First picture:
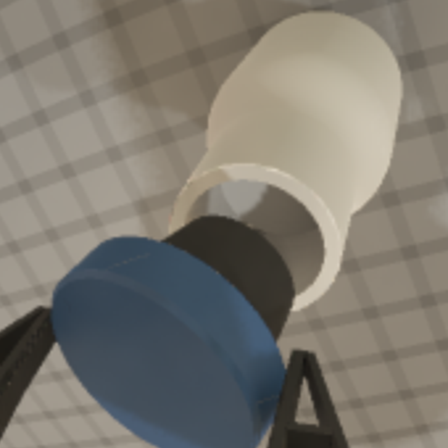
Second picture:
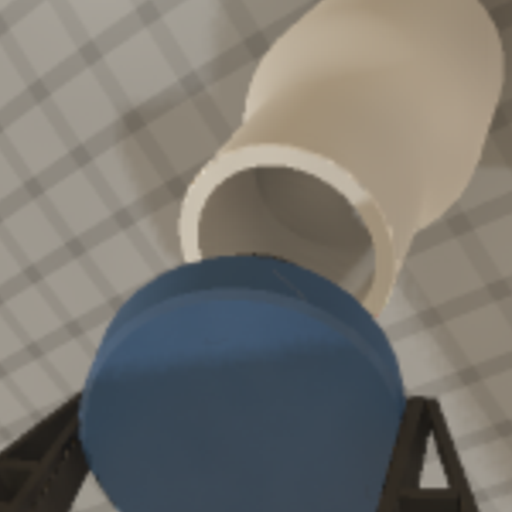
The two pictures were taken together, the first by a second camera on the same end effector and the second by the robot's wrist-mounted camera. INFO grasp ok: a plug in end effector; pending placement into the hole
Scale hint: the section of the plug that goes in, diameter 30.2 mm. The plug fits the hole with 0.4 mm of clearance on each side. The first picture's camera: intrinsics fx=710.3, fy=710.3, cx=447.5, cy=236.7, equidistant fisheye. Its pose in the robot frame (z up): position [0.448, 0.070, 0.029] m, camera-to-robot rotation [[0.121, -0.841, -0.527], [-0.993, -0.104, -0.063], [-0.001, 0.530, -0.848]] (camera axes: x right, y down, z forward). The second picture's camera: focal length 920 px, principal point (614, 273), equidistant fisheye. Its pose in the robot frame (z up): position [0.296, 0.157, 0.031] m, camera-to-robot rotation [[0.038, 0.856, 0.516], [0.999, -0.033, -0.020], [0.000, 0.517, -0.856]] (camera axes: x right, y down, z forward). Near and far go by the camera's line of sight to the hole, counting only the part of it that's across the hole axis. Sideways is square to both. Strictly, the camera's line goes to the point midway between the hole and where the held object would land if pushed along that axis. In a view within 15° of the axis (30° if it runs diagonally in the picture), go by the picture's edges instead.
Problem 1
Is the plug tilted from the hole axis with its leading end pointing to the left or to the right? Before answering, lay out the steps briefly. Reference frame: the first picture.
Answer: Leading end at (234, 273)
20 mm back along its center line: (177, 341)
If it were straight, that would be at (206, 341)
The difference has a component of 27.6 px to the left
At about 5.88 px/mm, that's 27.6 / 5.88 = 4.7 mm
Its back end leans asin(4.7 / 20) = 14° that way, so its leading end points to the right
=> Right
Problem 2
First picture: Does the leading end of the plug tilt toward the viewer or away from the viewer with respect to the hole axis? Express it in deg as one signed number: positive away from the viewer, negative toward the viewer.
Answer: -10
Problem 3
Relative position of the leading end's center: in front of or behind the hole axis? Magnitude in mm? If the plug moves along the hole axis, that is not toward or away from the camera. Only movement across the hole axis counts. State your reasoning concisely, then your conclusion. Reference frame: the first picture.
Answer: The first picture: leading end at (234, 273), hole at (252, 245)
The second picture: leading end at (255, 331), hole at (284, 252)
Let g be the gap along the axis, d the offset away from the first picture's camera, and s the offset to the right in the first picture
s ≈ -1.1 mm
In the first picture it looks 6.2 mm out along the axis: 0.59 g + 0.81 d + 0.01 s = 6.2
In the second picture it looks 12.5 mm out along the axis: 0.58 g - 0.77 d + 0.25 s = 12.5
Solving: g = 16.4 mm, d = -4.3 mm
=> 4.3 mm in front
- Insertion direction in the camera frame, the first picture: [0.00, -0.53, 0.85]
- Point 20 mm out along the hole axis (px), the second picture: (243, 321)
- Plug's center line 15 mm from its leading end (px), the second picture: (249, 384)
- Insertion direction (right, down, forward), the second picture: [0.00, -0.52, 0.86]
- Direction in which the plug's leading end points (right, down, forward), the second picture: [-0.28, -0.42, 0.86]
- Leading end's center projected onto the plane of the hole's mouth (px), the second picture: (287, 275)
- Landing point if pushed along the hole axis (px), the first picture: (254, 227)
